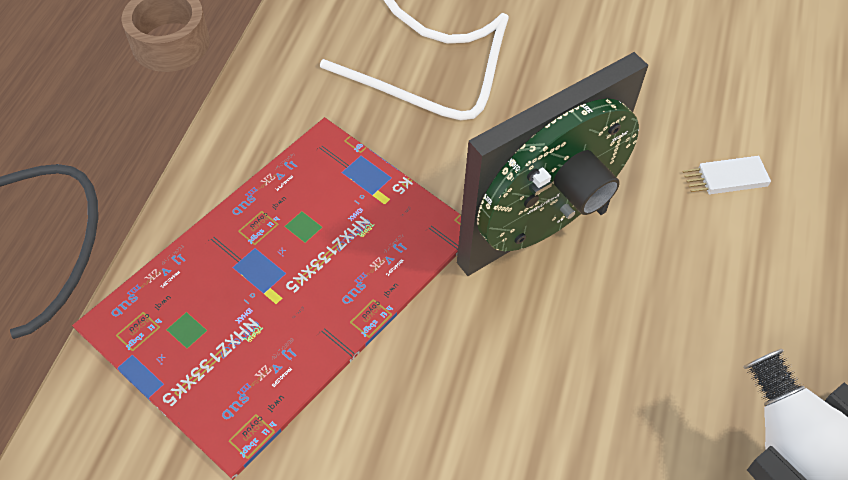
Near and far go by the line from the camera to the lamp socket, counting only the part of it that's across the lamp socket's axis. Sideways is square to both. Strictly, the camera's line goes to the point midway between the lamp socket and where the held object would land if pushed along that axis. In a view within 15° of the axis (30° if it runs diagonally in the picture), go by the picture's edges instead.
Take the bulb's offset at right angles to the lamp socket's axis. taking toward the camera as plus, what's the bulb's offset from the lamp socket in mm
-7.5 mm

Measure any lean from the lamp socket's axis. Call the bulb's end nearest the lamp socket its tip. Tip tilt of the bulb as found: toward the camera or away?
As found, the tip is tilted 5° toward the camera.

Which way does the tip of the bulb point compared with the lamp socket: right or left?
Right

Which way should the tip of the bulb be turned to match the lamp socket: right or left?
Left

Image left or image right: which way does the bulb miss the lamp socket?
Image right

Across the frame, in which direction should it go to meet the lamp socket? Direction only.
left
